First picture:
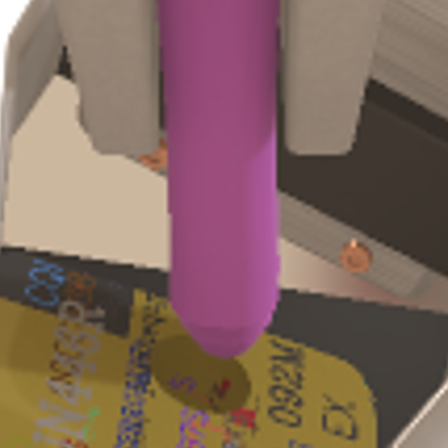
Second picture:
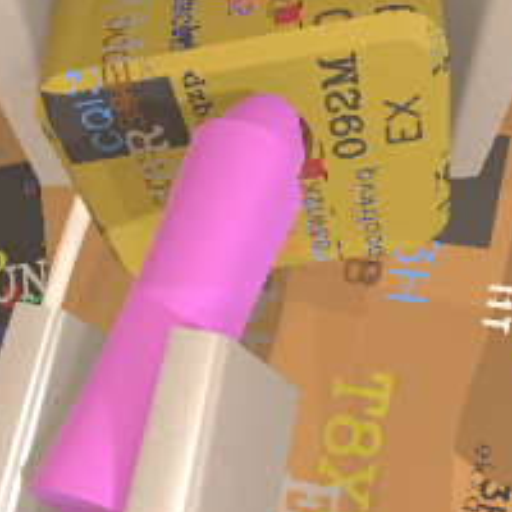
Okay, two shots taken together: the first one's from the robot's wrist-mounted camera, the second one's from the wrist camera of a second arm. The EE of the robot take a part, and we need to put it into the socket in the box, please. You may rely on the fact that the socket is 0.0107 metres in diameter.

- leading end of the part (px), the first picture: (225, 336)
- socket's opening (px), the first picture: (200, 373)
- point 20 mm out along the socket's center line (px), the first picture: (275, 211)
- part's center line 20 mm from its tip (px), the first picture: (222, 166)
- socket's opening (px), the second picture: (264, 145)
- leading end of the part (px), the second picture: (272, 116)
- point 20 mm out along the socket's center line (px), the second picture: (264, 289)
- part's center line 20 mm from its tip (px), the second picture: (203, 276)
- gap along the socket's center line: 1.6 mm
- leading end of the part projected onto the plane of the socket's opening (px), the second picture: (272, 105)
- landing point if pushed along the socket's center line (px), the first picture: (220, 348)
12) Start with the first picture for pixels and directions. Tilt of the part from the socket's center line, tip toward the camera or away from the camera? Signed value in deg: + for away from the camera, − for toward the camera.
9
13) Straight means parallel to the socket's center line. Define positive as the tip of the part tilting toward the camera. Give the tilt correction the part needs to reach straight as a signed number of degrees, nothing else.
9
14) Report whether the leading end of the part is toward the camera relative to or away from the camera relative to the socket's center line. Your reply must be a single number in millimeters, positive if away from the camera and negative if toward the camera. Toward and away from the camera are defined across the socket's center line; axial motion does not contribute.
5.0
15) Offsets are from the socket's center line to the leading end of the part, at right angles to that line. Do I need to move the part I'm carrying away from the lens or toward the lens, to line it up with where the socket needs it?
I need to move it toward the lens.
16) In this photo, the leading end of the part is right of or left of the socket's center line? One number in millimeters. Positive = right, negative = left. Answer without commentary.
0.7
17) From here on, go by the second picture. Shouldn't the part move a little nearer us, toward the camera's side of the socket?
No
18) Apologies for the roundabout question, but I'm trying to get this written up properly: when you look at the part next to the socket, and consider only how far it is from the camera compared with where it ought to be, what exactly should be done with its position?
Move it farther from the camera
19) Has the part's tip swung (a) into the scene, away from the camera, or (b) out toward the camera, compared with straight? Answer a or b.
b
